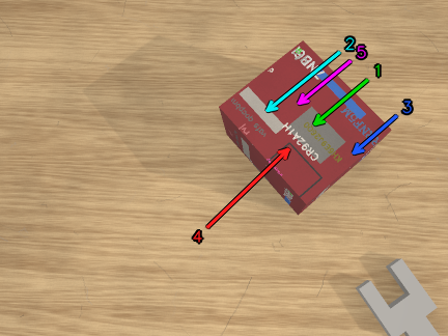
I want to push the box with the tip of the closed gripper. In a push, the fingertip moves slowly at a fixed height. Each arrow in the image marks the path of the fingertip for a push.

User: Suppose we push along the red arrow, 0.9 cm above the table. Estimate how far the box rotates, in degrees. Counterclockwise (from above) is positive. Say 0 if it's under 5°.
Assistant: 0
